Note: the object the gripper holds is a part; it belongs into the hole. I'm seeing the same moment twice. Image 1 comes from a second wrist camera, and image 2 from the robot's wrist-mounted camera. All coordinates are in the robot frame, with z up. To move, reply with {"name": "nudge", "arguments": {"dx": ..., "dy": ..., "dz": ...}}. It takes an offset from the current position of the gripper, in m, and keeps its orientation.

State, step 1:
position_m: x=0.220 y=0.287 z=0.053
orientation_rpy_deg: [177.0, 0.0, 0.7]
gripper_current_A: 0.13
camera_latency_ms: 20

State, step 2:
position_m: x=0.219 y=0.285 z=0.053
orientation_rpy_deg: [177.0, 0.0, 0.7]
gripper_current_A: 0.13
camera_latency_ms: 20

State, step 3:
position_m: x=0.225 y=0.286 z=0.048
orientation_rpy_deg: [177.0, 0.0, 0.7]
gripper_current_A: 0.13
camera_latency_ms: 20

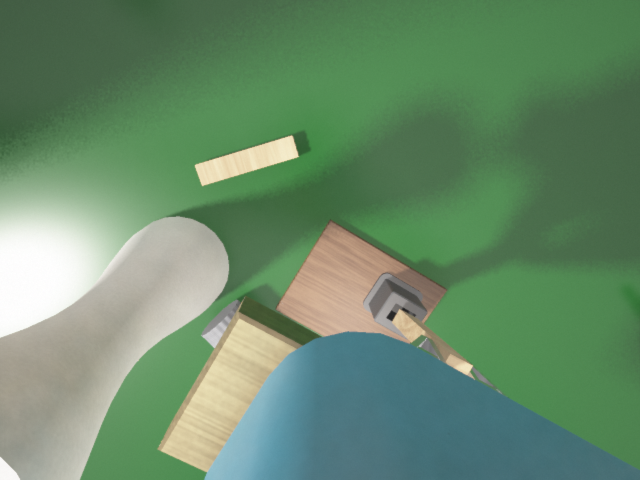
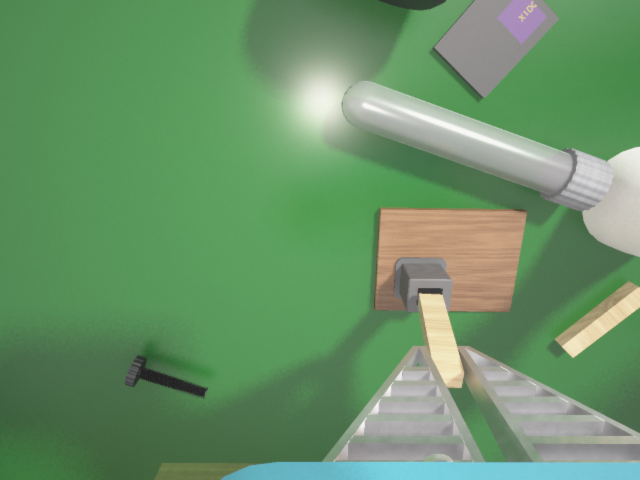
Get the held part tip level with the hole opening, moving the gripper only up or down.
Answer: {"name": "nudge", "arguments": {"dx": 0.000, "dy": 0.000, "dz": -0.003}}
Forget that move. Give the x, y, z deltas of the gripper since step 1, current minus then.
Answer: x=0.005 y=-0.001 z=-0.005
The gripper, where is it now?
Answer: x=0.225 y=0.286 z=0.048
